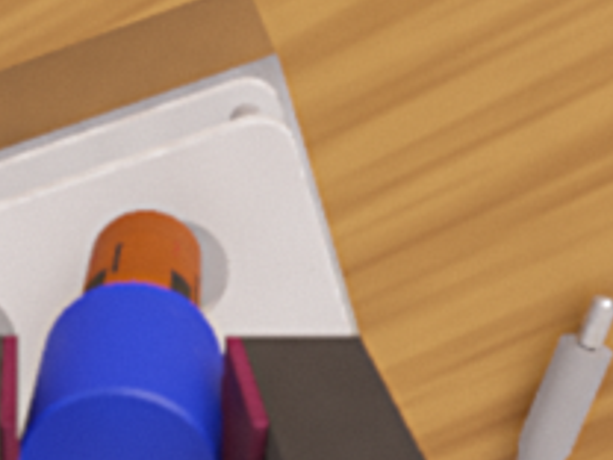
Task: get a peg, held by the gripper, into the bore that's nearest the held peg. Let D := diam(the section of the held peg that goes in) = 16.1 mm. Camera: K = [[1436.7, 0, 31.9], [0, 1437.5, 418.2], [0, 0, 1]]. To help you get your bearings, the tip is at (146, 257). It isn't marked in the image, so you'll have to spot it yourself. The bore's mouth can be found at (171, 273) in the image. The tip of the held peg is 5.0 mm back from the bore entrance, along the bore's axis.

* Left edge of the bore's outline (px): (113, 278)
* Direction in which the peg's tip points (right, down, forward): [0.12, -0.49, 0.87]
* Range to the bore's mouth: 21.5 cm
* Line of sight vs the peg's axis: 23 degrees
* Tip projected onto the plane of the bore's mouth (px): (145, 245)
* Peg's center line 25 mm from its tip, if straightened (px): (150, 327)
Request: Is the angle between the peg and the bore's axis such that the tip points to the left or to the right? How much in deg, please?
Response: Right, 4 degrees
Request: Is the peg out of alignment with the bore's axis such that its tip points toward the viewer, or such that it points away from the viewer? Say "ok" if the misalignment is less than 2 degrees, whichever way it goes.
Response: ok
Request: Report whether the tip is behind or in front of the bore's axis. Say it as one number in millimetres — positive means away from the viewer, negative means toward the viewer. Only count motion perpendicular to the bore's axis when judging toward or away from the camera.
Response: -4.8
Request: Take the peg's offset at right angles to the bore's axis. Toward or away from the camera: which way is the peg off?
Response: Toward the camera
